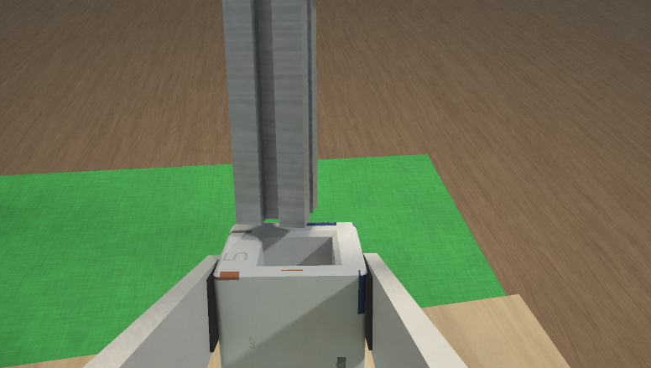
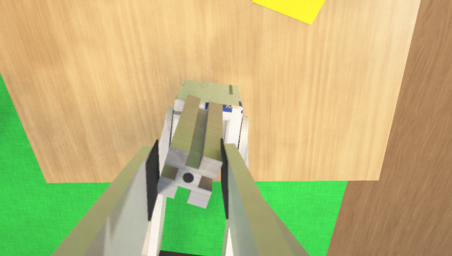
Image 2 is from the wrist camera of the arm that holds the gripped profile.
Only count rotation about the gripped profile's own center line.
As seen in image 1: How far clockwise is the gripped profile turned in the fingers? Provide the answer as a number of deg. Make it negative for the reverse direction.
19
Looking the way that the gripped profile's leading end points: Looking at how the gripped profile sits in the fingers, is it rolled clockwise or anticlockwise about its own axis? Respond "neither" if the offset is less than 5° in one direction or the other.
clockwise
